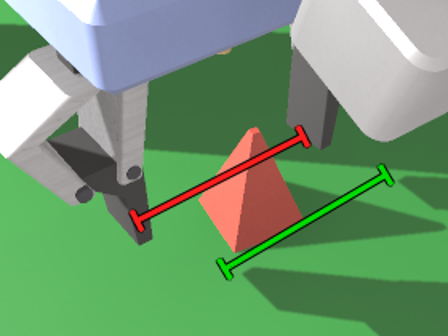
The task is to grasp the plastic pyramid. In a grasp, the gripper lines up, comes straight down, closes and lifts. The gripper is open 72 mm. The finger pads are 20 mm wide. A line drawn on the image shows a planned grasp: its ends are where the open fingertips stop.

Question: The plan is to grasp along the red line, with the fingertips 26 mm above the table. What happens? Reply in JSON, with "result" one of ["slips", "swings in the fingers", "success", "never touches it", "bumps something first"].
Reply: {"result": "success"}
